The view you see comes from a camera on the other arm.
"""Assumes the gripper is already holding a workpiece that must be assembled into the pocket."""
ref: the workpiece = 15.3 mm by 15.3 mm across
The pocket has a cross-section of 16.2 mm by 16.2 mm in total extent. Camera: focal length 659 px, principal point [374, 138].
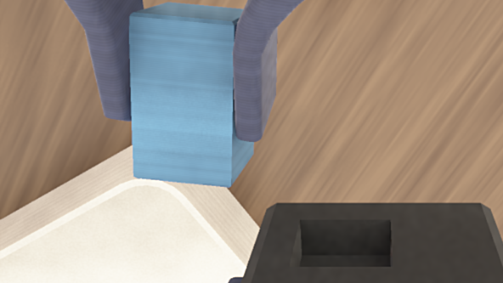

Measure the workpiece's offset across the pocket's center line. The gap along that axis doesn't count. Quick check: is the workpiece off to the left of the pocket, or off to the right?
It's off to the left.

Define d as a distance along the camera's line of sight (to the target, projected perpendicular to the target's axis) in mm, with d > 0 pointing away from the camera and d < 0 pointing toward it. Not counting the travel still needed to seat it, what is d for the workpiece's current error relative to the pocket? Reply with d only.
7.0

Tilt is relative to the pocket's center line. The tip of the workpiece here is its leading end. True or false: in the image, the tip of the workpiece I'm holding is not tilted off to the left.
False

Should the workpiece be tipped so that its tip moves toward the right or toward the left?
Its tip should move toward the right.

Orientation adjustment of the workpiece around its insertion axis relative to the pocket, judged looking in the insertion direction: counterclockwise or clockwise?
counterclockwise

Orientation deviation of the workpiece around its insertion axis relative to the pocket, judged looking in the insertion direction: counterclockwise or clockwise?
clockwise

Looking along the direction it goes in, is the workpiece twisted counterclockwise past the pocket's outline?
No.
